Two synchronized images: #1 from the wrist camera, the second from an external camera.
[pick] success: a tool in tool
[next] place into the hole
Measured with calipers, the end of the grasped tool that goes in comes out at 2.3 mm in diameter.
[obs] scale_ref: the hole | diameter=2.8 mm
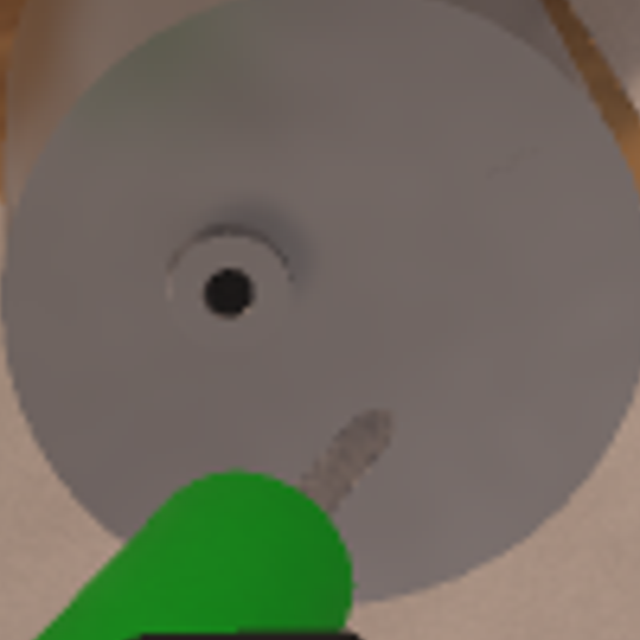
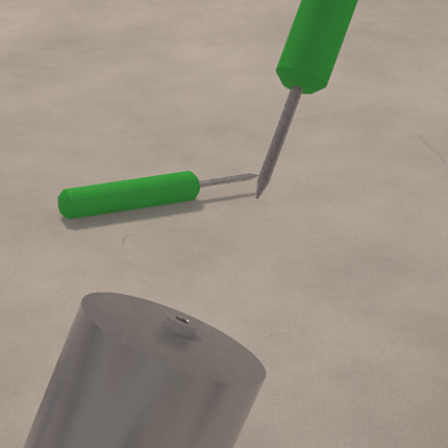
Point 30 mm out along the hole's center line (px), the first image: (257,469)
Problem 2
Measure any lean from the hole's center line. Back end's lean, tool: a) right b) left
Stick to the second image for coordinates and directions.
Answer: b
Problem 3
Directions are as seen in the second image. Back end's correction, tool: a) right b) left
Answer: a
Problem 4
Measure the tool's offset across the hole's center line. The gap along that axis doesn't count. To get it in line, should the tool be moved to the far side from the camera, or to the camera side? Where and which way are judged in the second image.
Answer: To the far side from the camera, 6.2 mm.
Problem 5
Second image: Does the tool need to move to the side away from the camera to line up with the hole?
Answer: Yes
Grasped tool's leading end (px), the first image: (388,411)
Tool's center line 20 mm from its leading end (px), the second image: (292,100)
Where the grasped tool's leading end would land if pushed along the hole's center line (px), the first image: (346,247)
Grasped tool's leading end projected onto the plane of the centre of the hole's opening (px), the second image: (197,335)
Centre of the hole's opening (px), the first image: (229,294)
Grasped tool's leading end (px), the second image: (256,198)
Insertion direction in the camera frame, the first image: [0.01, -0.32, 0.95]
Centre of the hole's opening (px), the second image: (182,319)
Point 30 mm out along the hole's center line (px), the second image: (241,181)
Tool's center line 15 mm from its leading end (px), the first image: (306,506)
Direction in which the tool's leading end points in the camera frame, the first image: [0.35, -0.29, 0.89]
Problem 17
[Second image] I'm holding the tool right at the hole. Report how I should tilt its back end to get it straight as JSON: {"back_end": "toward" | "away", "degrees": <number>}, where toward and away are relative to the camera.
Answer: {"back_end": "toward", "degrees": 20}
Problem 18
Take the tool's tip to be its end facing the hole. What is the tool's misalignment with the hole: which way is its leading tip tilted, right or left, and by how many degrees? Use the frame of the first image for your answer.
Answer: Right, 20 degrees
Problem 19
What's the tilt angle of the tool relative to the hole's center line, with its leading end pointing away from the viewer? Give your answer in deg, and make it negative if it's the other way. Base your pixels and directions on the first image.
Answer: 5
